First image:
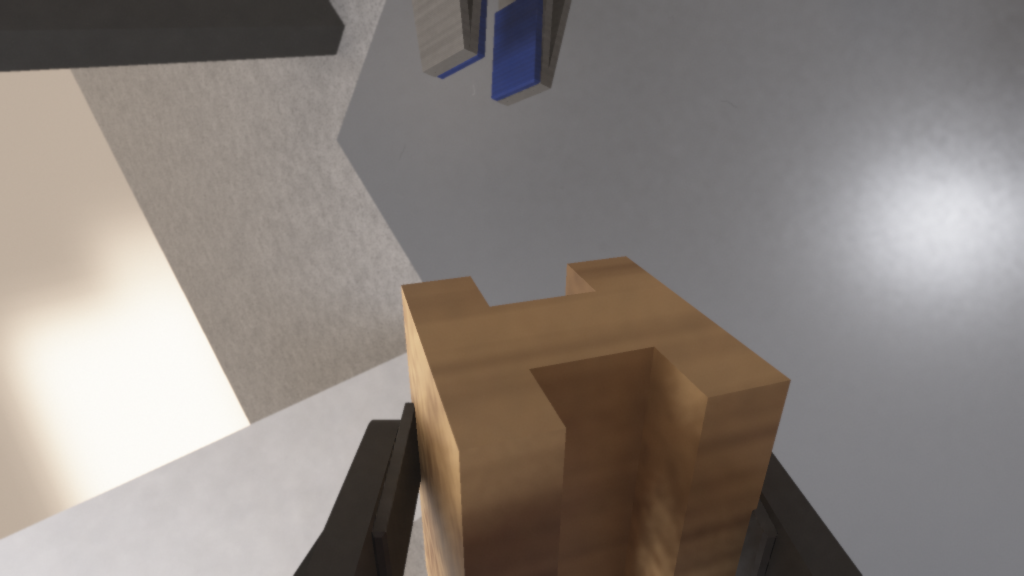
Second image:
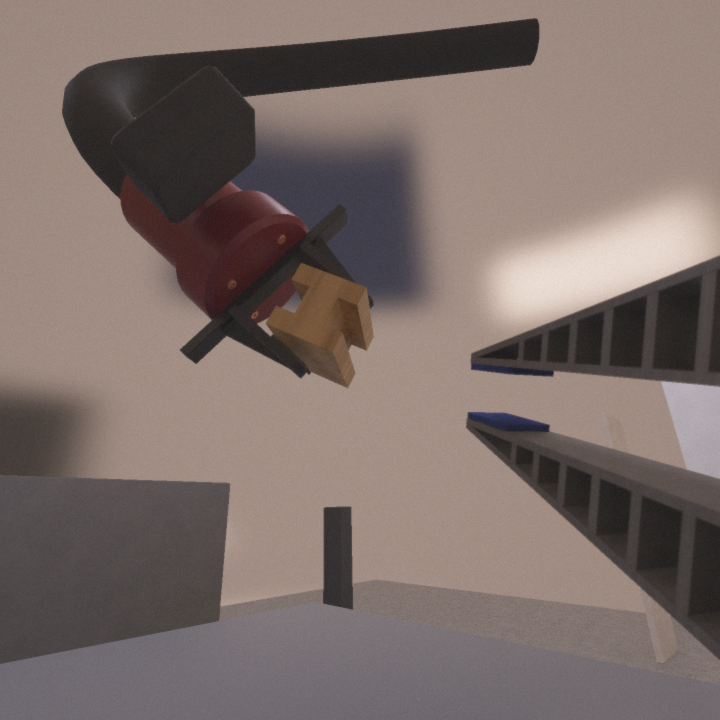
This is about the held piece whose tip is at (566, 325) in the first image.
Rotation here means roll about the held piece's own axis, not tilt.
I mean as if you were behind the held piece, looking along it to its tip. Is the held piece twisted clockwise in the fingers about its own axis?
yes
